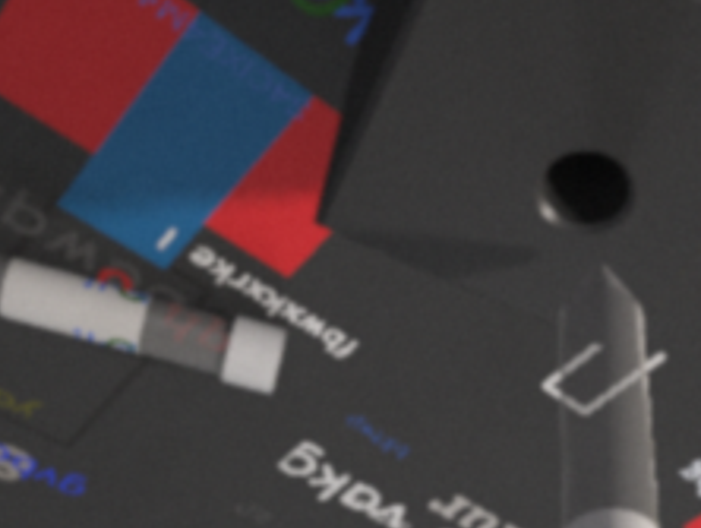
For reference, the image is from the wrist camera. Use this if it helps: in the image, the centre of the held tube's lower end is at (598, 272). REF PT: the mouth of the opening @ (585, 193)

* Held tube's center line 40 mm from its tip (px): (609, 511)
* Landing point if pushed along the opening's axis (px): (599, 251)
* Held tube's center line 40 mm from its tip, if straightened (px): (590, 521)
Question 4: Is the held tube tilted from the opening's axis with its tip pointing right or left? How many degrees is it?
Left, 3 degrees
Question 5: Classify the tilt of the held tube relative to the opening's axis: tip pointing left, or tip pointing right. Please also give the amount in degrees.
Left, 3 degrees
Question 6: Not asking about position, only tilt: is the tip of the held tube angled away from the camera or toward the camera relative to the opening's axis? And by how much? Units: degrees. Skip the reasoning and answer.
Away, 3 degrees
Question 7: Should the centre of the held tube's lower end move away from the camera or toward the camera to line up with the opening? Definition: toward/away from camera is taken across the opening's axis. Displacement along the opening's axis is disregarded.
Toward
